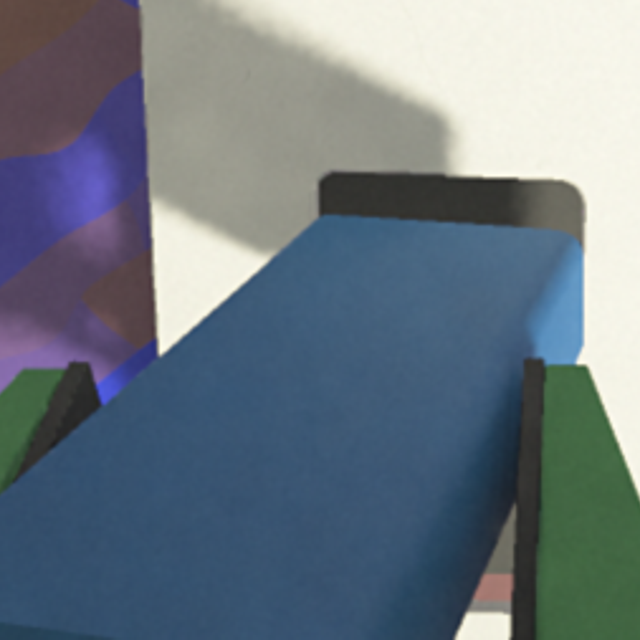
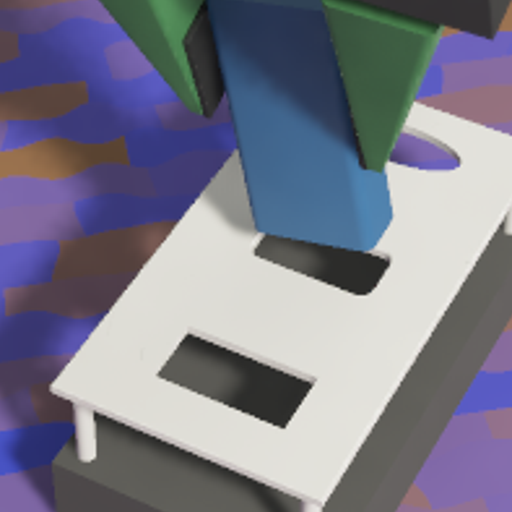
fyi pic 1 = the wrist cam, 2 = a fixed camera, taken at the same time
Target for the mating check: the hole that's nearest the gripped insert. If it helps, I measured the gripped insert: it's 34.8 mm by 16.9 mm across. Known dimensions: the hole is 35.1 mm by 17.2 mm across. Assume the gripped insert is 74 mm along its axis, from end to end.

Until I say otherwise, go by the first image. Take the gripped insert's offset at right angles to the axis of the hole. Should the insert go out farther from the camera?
No

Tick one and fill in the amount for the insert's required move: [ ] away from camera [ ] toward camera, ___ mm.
Toward camera, 0.7 mm

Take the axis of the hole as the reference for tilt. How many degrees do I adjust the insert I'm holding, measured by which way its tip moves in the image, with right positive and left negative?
-11°

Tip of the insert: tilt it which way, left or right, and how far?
11° to the left

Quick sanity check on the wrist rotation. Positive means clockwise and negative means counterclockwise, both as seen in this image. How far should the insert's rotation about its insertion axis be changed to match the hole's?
3°

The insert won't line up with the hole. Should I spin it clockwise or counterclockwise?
Spin it 3° clockwise.

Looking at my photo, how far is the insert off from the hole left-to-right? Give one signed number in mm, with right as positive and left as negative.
+1.1 mm
